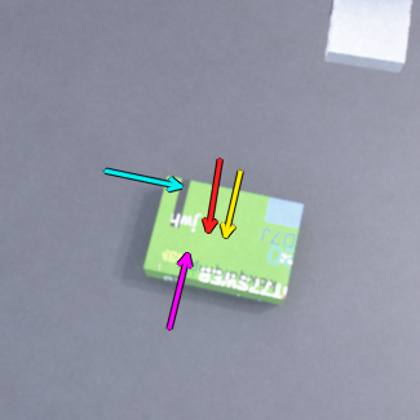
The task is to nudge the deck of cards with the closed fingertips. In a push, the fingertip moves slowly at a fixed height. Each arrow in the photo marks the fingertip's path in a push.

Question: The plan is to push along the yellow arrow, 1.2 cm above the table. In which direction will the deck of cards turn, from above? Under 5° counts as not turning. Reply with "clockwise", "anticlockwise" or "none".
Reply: none
